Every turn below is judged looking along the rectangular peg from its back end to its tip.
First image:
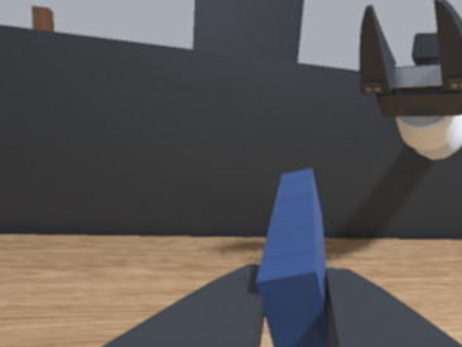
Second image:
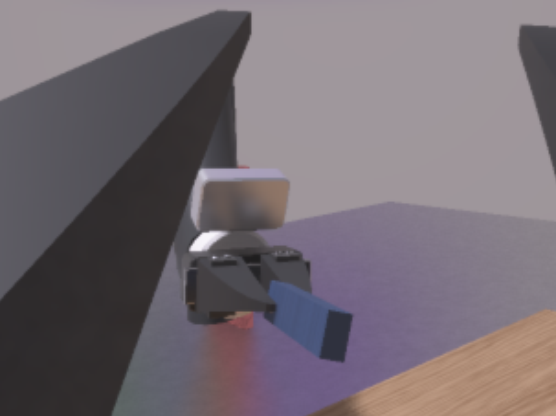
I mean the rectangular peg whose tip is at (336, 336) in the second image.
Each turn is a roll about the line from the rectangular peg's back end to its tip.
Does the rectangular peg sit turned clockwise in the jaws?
No
